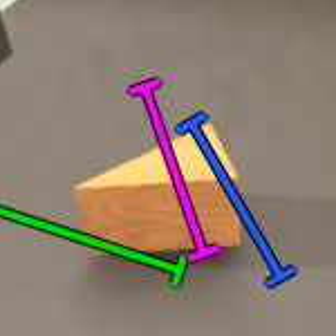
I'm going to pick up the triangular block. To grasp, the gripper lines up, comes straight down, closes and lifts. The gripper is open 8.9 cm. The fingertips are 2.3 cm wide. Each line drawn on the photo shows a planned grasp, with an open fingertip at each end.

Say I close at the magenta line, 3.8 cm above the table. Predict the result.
A finger catches its edge, and pushes it aside.
